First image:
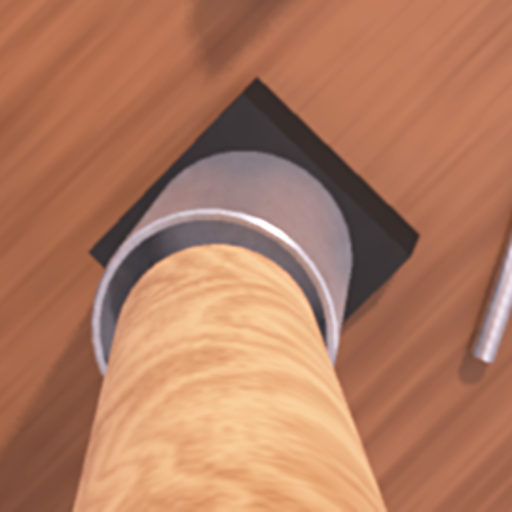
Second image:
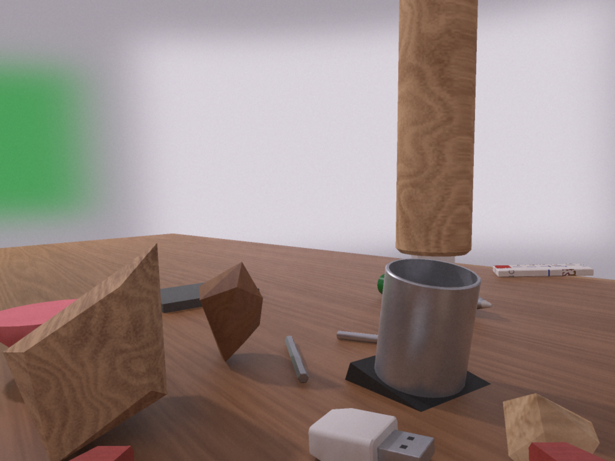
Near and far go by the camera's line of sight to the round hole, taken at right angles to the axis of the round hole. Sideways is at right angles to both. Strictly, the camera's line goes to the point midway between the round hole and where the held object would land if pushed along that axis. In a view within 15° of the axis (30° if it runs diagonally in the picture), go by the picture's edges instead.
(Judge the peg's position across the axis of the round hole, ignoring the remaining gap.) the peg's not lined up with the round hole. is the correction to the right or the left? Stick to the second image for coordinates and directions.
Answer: to the right

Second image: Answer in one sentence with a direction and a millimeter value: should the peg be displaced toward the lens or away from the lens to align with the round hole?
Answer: It should be displaced 1.5 mm toward the lens.

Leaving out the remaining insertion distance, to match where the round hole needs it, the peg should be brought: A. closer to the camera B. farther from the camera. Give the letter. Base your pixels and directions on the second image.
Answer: A

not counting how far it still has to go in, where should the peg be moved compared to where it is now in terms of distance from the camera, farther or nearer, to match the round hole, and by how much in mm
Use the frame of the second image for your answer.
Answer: nearer, 1.5 mm

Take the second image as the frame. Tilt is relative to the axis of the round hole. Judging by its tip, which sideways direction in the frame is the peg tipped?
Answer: Right

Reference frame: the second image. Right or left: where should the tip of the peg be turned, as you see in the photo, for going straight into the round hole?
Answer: left

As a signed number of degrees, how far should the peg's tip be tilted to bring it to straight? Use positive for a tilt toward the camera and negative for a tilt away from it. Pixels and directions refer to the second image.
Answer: -8.3°

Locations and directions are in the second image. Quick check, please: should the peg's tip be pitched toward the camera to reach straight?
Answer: No

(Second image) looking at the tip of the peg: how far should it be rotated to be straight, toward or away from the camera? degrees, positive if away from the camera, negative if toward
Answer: +8.3°
